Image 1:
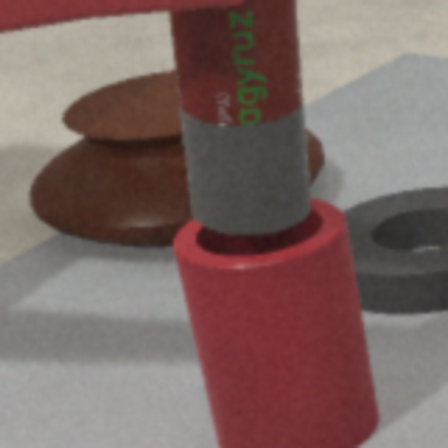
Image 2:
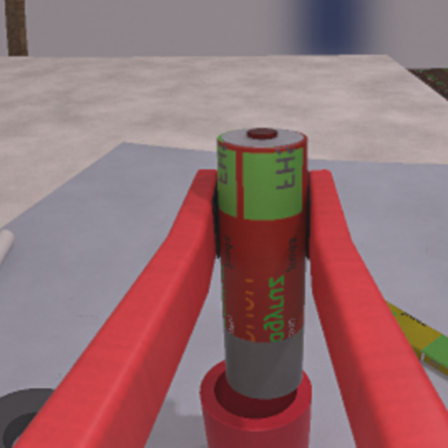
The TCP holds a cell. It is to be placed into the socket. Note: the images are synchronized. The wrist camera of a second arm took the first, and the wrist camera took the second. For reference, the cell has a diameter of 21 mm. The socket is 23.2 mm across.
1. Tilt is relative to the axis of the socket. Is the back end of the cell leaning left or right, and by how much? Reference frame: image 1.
Right, 5°
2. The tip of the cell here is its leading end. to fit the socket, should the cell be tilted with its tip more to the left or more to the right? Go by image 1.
right
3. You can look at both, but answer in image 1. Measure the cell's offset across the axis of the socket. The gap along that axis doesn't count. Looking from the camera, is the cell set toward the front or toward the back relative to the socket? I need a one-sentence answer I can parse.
It is set toward the front.
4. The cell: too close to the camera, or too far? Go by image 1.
Too close
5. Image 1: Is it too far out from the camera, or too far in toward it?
Too far in toward the camera, 3 mm.
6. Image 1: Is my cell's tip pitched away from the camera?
Yes.
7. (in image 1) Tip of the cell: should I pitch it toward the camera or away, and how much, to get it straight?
Toward, 4°
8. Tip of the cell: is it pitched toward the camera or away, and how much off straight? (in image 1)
Away, 4°
